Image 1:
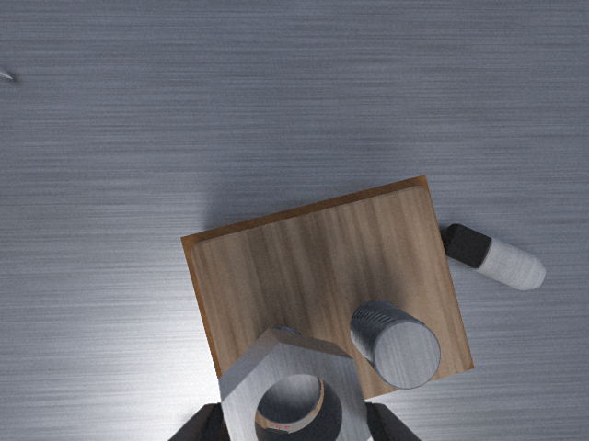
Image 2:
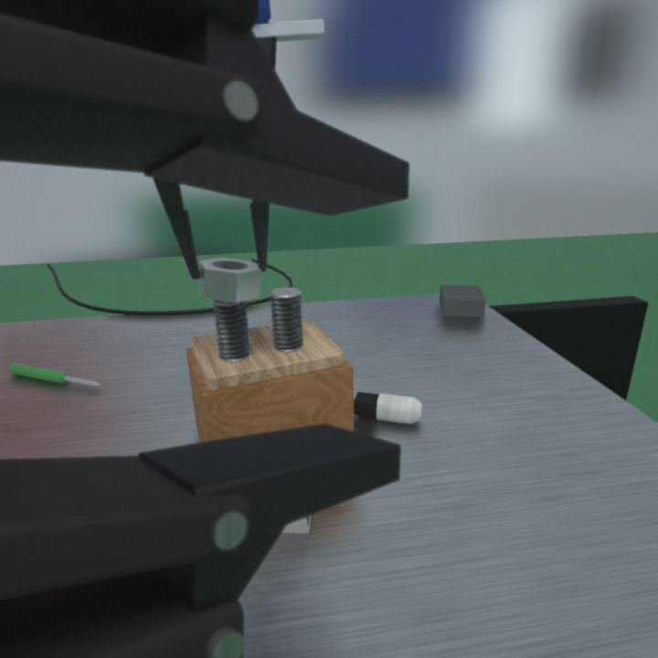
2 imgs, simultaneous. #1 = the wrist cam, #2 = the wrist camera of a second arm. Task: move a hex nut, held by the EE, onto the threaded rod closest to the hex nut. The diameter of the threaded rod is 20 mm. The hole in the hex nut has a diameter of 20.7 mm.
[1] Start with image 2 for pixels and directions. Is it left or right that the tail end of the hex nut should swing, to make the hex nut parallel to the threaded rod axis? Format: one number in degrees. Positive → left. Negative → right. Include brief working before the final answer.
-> Leading end at [228, 293]
10 mm back along its center line: [229, 276]
If it were straight, that would be at [227, 276]
The difference has a component of 2.3 px right
At about 1.75 px/mm, that's 2.3 / 1.75 = 1.3 mm
Its tail end leans asin(1.3 / 10) = 7° that way, so its leading end points left
Final answer: 7
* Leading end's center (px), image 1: [285, 394]
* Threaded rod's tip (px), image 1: [285, 389]
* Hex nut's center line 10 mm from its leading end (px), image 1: [293, 408]
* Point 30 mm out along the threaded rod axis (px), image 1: [292, 438]
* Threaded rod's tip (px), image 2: [229, 298]
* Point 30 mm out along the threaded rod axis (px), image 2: [224, 248]
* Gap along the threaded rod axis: 3.5 mm
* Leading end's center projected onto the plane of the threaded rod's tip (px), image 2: [229, 298]
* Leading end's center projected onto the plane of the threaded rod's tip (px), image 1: [285, 389]
